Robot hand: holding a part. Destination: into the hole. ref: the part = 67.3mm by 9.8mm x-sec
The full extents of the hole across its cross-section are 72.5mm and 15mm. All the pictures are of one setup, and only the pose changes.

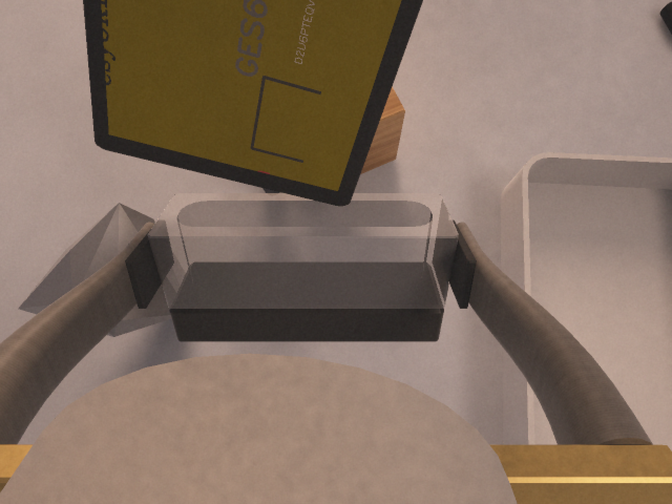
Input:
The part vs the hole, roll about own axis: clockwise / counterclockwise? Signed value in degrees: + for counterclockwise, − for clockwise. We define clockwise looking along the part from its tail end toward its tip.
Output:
0

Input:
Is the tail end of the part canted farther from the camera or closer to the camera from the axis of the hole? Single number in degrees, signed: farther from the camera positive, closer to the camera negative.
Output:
-8
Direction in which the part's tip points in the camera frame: [-0.27, 0.73, 0.63]

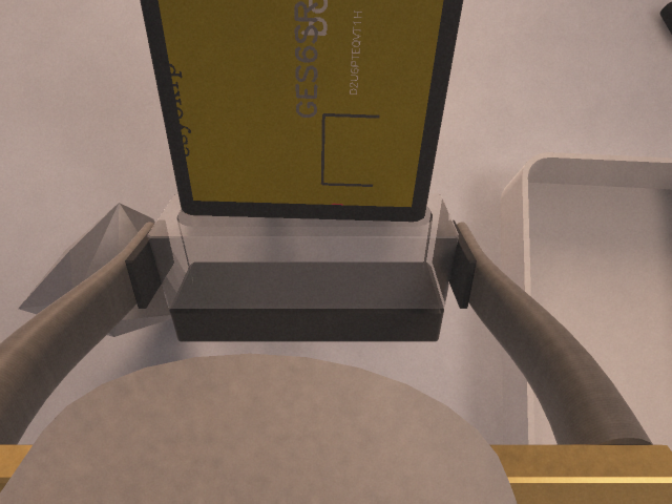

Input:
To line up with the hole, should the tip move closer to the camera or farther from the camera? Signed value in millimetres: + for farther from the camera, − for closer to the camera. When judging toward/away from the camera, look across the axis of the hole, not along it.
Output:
+2

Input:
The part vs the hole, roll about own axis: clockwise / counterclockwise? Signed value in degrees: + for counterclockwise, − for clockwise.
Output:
0

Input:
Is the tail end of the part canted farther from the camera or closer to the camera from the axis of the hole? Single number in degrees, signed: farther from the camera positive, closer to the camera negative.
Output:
-1
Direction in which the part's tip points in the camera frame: [-0.03, 0.81, 0.59]

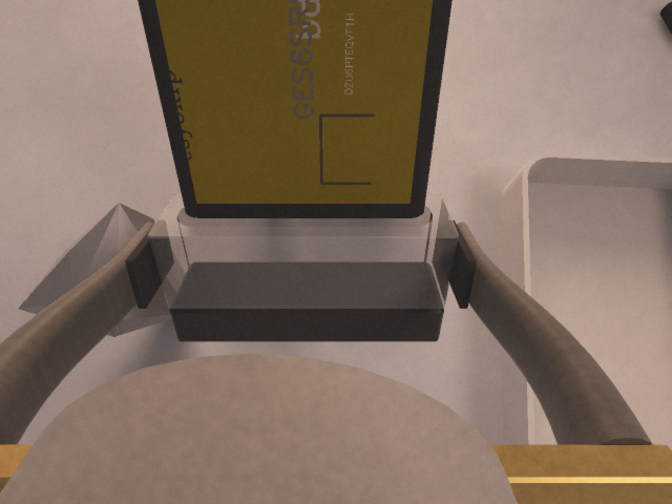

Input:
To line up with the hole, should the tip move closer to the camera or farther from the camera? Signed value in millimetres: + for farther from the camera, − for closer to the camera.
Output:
0

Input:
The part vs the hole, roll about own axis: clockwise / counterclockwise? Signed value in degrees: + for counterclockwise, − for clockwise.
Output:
0

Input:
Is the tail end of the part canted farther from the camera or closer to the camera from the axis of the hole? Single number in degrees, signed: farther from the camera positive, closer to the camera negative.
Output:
0
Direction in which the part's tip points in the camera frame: [0.00, 0.82, 0.58]

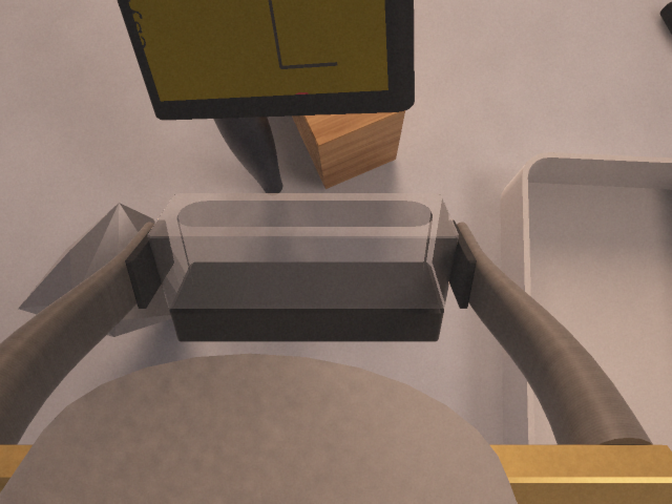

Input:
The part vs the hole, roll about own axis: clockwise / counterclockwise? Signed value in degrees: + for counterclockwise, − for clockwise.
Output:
-15

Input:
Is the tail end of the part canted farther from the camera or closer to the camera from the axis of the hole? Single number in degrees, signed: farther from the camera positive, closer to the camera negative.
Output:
+2
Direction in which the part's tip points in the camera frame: [0.11, 0.83, 0.55]

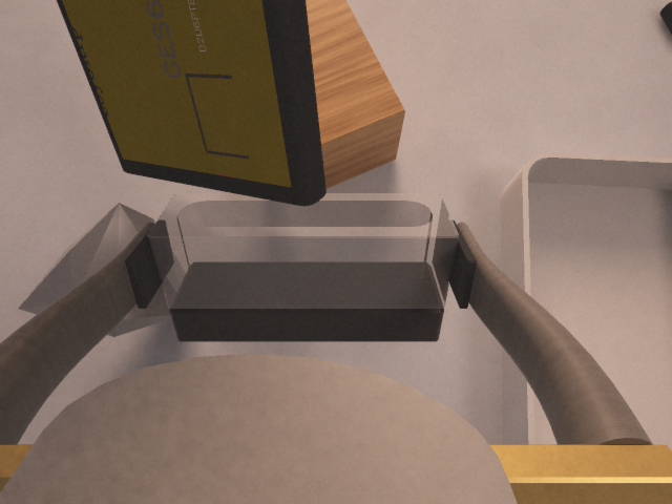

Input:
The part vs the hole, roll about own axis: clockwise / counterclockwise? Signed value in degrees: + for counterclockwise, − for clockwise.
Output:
-28

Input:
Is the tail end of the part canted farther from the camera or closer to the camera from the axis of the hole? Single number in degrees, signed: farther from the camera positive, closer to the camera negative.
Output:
+1
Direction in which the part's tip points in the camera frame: [0.09, 0.81, 0.57]

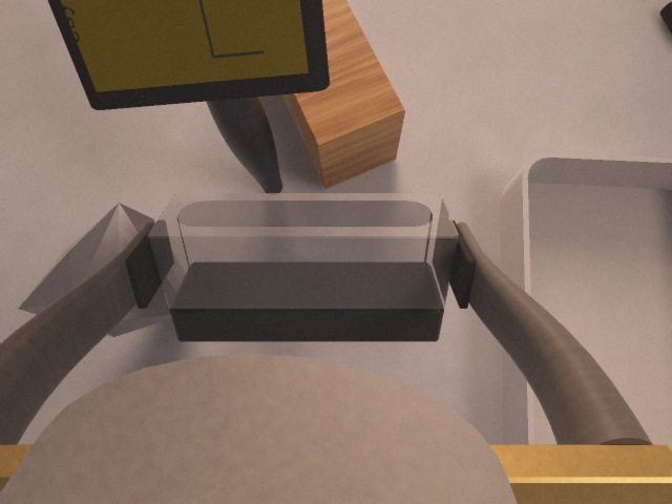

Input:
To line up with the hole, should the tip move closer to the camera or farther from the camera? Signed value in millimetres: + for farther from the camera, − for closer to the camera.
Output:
-20

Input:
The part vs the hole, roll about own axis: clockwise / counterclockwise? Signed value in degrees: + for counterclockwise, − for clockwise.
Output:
-2
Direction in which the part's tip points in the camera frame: [0.09, 0.81, 0.57]

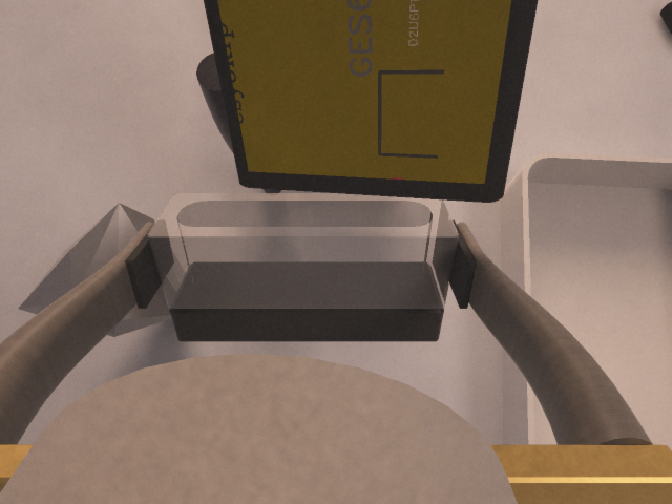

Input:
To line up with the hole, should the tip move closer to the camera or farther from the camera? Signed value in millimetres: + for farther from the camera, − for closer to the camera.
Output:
+8

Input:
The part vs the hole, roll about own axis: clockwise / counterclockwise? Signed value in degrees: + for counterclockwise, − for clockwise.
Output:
-14

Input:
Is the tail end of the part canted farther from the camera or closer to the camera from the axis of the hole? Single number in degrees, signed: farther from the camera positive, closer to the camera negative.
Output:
+1
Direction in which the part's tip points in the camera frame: [0.06, 0.82, 0.56]
